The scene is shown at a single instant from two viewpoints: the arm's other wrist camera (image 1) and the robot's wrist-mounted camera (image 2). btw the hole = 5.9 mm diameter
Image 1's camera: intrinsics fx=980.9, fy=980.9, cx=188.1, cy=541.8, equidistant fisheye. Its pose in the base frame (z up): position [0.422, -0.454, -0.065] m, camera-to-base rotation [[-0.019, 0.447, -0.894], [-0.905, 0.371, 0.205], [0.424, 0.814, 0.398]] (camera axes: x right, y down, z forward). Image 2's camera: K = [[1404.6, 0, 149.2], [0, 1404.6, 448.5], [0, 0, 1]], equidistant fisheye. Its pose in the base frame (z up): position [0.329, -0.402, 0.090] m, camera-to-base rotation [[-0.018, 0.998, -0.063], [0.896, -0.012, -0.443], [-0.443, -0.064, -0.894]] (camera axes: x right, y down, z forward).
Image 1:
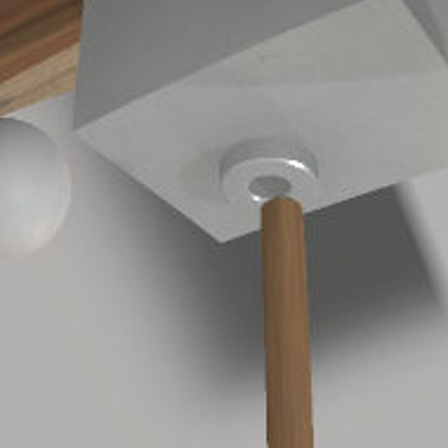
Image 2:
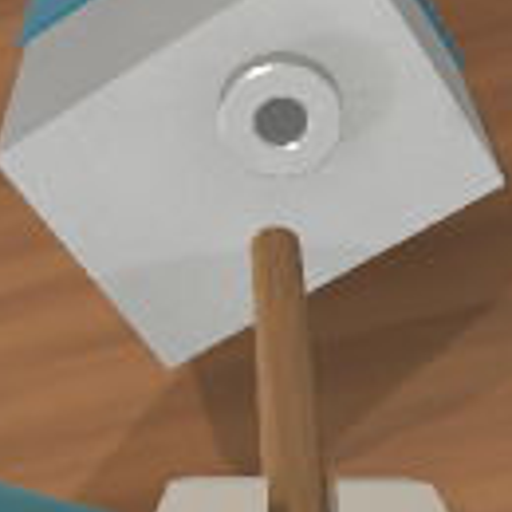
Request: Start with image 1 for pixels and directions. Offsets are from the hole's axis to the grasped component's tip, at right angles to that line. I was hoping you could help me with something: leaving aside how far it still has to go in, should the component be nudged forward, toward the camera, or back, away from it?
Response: back
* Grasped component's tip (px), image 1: (281, 205)
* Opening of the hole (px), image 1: (269, 189)
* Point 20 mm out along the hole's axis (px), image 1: (273, 313)
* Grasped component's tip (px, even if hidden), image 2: (275, 245)
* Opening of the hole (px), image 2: (281, 123)
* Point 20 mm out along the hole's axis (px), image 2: (291, 208)
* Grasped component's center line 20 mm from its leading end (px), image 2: (283, 343)
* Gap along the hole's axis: 9.7 mm
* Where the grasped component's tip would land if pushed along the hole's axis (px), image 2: (271, 203)
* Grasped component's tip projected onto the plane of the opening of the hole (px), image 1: (278, 146)
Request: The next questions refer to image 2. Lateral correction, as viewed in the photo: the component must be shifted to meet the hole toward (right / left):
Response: Right
